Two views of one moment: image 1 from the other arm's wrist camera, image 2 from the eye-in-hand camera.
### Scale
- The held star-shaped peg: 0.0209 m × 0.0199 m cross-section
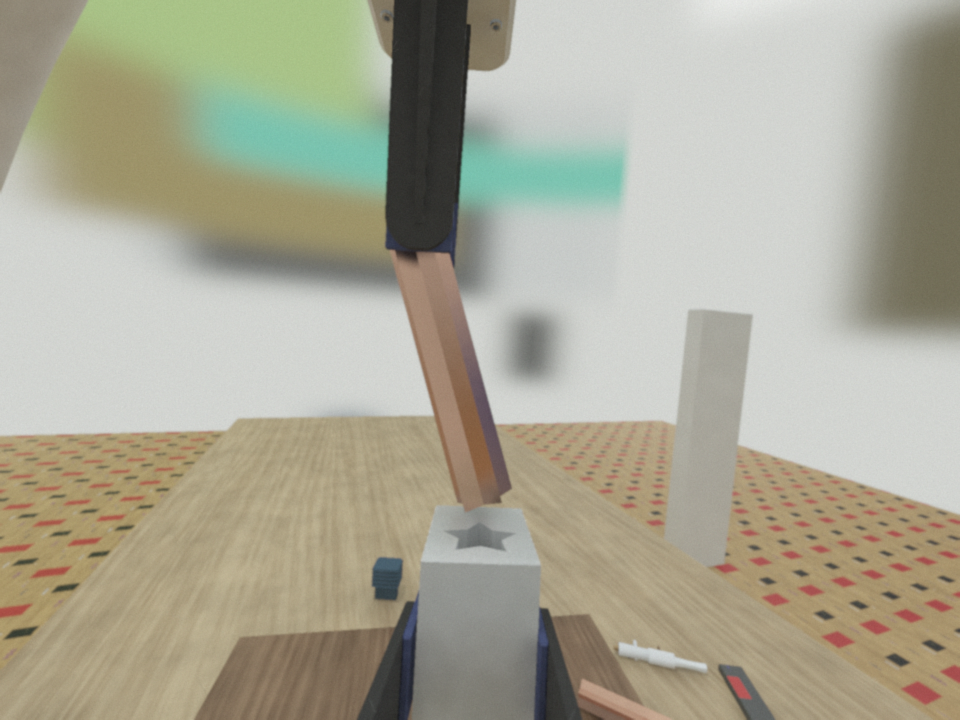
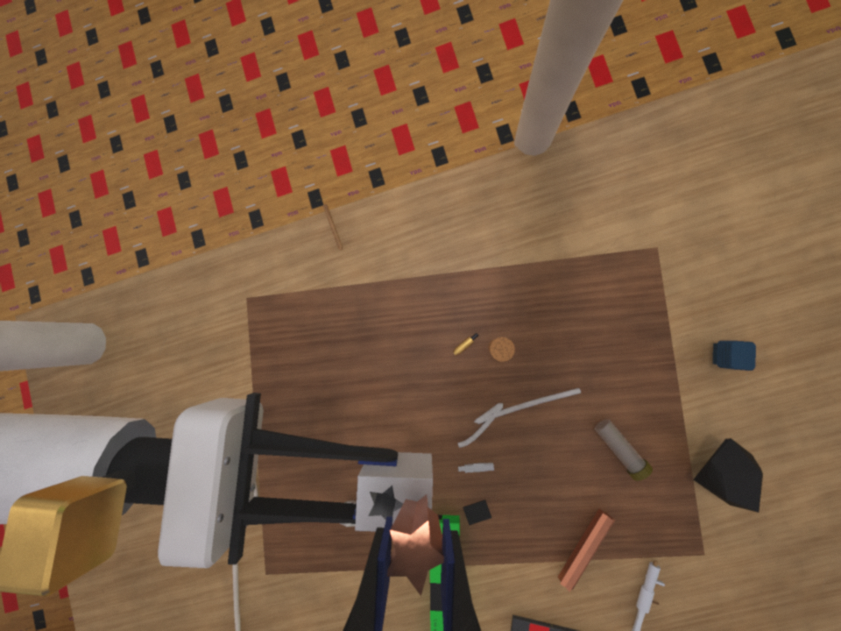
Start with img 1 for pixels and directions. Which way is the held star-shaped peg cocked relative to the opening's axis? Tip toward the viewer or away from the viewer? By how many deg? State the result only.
away, 2°
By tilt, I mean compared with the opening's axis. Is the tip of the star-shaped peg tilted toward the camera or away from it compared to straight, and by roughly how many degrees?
Away from the camera, 2°
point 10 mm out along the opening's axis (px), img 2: [383, 512]
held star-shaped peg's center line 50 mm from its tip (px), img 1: [448, 364]
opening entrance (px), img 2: [385, 504]
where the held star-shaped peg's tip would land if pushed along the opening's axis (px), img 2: [419, 508]
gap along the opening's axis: 5 mm
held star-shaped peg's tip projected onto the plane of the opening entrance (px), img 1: [483, 513]
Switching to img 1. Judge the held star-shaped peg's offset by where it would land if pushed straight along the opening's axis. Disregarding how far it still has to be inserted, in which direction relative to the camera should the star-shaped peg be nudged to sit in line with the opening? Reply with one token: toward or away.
toward
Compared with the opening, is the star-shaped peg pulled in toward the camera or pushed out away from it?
Pushed out
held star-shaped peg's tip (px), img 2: [419, 512]
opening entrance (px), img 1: [480, 536]
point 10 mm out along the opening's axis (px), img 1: [481, 503]
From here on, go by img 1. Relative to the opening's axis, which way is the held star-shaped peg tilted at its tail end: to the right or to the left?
left
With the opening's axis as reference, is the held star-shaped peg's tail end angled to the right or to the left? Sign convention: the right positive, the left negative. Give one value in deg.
-18
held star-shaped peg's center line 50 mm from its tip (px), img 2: [417, 527]
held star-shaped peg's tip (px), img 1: [484, 498]
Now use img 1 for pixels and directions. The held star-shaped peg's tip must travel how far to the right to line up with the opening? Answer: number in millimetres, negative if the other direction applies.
-1
